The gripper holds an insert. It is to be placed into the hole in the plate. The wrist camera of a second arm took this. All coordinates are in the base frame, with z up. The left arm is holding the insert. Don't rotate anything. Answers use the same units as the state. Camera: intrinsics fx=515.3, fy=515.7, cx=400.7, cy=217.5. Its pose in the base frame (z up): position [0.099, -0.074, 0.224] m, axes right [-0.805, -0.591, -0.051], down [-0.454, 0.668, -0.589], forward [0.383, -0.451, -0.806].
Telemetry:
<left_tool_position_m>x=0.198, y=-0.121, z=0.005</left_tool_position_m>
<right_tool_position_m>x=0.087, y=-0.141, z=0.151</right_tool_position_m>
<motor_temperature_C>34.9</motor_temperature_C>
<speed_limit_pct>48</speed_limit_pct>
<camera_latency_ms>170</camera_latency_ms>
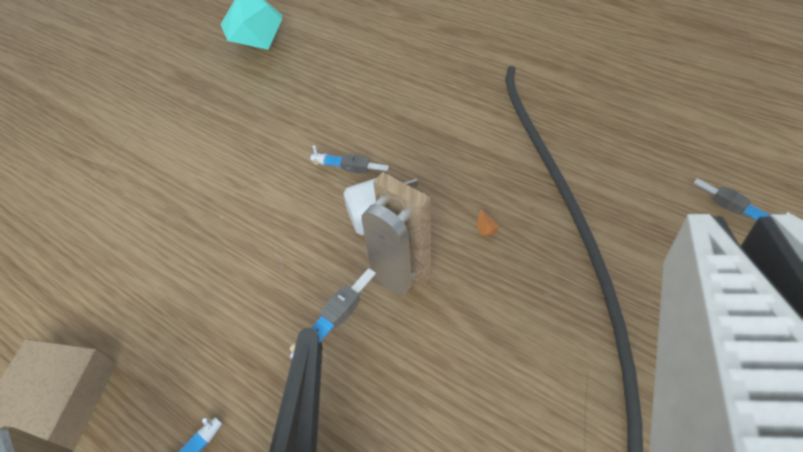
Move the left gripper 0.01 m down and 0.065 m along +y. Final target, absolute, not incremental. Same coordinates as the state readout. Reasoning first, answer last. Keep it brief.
Now at x=0.198, y=-0.121, z=0.005
Move by x=0.000, y=0.065, z=-0.010
x: 0.198 + 0.000 = 0.198
y: -0.121 + 0.065 = -0.056
z: 0.005 - 0.010 = -0.005
Answer: x=0.198, y=-0.056, z=-0.005

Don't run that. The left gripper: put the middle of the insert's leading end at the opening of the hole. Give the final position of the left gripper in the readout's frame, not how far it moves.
x=0.204, y=-0.137, z=0.010
